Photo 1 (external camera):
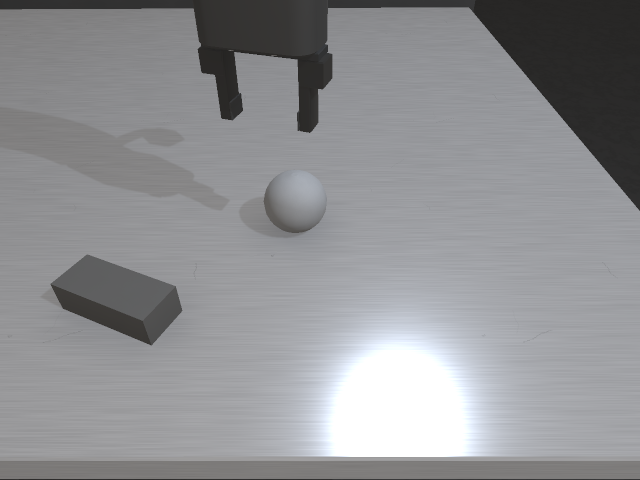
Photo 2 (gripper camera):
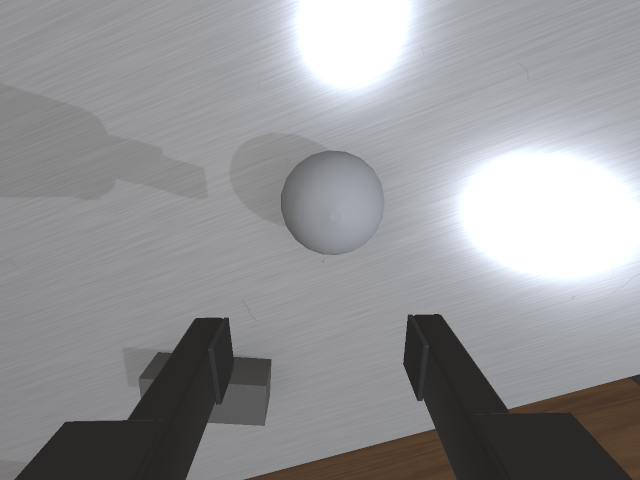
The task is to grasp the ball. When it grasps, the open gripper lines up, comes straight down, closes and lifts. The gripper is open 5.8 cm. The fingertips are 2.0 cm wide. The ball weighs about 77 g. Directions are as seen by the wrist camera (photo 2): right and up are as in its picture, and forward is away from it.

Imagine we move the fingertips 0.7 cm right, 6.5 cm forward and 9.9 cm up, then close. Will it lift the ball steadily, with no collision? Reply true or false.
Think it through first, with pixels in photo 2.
Open fingertips: (279, 121) and (385, 120)
Their height above the table: 3.6 cm
Way in: clear.
Between the pads: nothing. They close 0.7 cm to the side of it.
Answer: false

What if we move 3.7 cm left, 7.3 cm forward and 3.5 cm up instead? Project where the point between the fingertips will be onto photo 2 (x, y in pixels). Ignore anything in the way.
(255, 238)

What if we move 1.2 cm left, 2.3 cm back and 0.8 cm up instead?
(273, 338)

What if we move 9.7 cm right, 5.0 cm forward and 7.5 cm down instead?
(512, 458)
